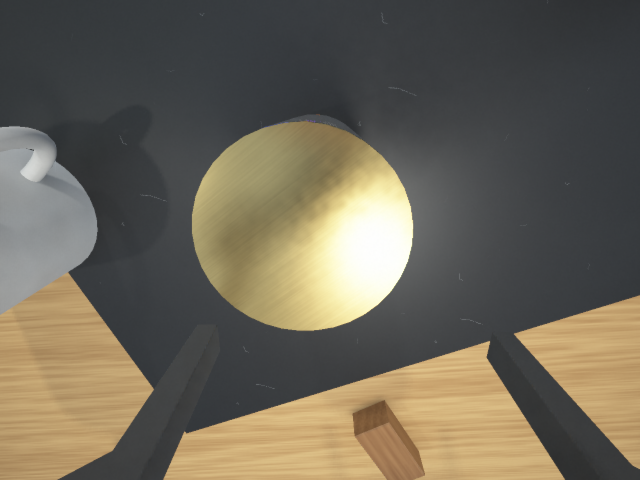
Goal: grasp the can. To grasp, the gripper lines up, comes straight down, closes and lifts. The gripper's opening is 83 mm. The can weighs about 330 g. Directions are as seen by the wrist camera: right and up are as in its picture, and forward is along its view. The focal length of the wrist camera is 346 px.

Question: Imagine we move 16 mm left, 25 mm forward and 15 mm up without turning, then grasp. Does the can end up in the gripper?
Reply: No.
